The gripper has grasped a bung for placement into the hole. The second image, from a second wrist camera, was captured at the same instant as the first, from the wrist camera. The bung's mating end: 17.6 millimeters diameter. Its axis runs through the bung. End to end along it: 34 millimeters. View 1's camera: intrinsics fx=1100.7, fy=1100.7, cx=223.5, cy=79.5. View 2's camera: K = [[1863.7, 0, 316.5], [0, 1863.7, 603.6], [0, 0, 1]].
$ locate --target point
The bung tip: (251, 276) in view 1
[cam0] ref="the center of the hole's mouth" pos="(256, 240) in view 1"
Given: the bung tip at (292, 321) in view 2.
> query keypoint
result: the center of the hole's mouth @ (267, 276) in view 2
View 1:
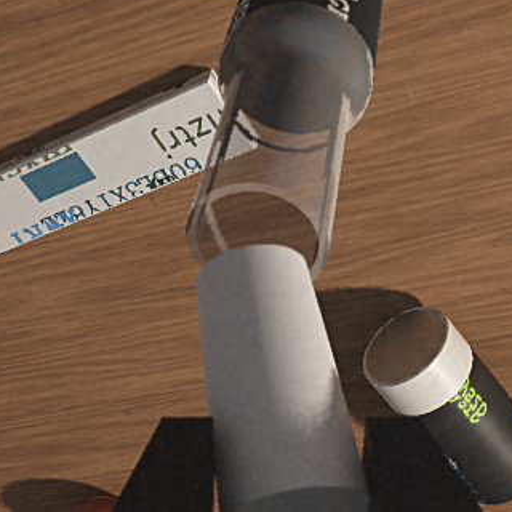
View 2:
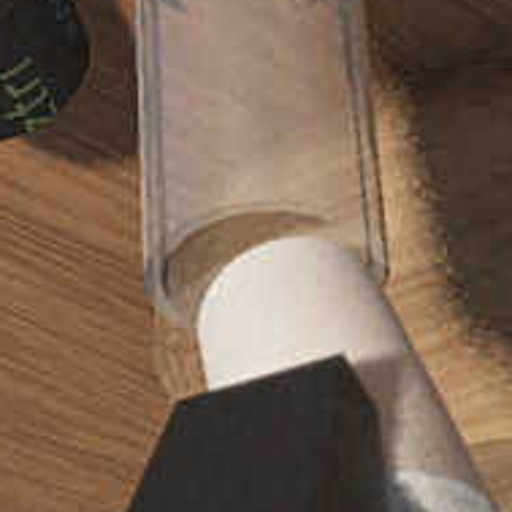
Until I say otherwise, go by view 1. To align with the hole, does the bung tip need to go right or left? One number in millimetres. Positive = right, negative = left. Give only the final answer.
0
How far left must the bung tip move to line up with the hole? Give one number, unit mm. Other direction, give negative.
0
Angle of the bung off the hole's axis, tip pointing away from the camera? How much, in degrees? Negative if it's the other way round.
-14
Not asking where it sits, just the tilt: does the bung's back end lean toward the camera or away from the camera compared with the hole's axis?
away
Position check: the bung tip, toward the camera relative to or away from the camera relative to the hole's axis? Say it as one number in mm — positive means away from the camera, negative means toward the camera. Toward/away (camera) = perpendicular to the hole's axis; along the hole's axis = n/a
2
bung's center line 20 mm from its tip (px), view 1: (276, 408)
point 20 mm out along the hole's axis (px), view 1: (233, 340)
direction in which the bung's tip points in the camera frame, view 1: [-0.15, -0.74, 0.66]
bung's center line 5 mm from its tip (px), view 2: (303, 354)
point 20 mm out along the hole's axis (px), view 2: (280, 481)
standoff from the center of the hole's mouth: 5 mm
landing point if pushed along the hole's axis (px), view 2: (288, 269)
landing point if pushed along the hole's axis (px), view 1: (256, 251)
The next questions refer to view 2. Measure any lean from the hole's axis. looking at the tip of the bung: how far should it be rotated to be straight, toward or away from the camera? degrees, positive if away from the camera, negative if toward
-23°
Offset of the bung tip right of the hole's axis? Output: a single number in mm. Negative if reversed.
2
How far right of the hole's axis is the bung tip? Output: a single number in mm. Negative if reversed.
2
